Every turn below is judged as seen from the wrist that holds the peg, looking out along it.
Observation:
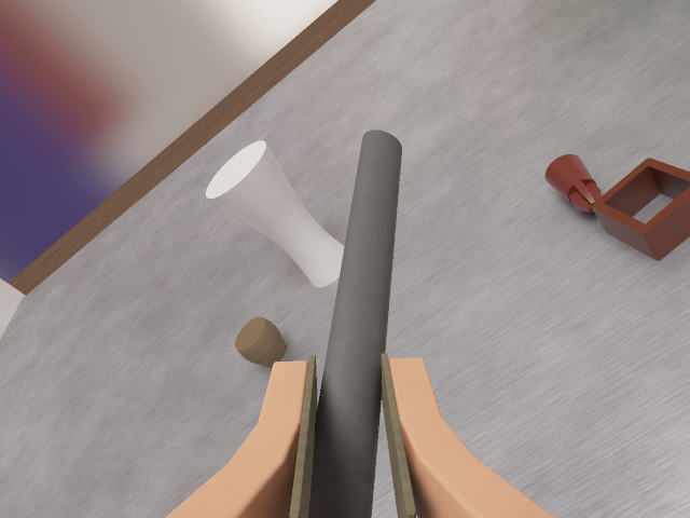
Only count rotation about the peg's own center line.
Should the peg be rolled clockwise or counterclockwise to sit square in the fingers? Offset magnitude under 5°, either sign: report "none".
Counterclockwise
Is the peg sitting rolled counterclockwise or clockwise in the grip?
Clockwise
